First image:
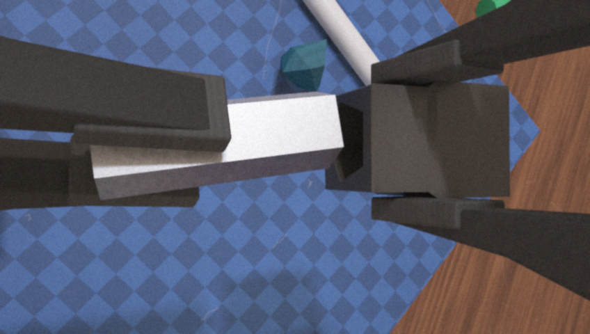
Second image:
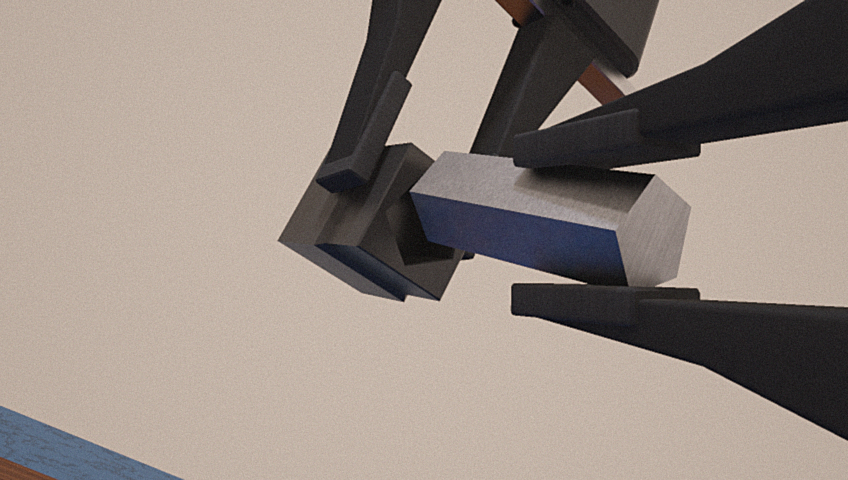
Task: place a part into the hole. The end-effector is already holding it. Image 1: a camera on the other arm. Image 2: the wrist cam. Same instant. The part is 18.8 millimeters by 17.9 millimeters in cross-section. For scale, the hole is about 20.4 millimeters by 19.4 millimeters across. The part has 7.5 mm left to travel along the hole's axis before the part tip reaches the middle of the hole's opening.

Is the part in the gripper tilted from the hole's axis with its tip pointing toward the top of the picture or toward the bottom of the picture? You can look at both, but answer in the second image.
up

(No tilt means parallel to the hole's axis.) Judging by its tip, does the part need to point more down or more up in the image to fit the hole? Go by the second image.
down

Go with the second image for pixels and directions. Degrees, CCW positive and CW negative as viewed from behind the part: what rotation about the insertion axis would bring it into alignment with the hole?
-6°

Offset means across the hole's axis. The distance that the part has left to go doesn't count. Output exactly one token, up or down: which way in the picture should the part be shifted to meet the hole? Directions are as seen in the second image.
down

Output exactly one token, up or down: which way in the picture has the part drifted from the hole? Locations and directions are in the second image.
up

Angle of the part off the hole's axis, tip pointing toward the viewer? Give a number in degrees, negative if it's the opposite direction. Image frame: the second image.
+5

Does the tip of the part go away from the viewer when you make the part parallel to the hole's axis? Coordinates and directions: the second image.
yes
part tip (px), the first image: (326, 127)
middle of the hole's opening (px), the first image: (346, 141)
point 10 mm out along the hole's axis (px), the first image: (308, 140)
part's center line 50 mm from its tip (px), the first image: (100, 153)
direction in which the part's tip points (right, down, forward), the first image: [0.94, -0.13, 0.30]
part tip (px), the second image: (447, 197)
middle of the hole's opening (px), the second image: (426, 223)
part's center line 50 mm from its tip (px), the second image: (647, 235)
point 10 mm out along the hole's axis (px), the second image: (453, 224)
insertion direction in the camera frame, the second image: [-0.54, -0.04, 0.84]
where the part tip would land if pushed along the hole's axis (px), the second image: (427, 198)
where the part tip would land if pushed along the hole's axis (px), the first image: (355, 128)

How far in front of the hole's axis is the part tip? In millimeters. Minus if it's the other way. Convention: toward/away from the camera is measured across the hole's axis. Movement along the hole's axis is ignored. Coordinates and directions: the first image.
+4.5

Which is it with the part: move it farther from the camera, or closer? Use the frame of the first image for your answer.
Move it farther from the camera, 4.5 mm.

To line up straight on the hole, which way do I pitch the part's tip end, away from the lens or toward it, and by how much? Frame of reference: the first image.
Away from the lens, 3°

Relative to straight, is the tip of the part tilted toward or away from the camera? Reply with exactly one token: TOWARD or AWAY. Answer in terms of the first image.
TOWARD
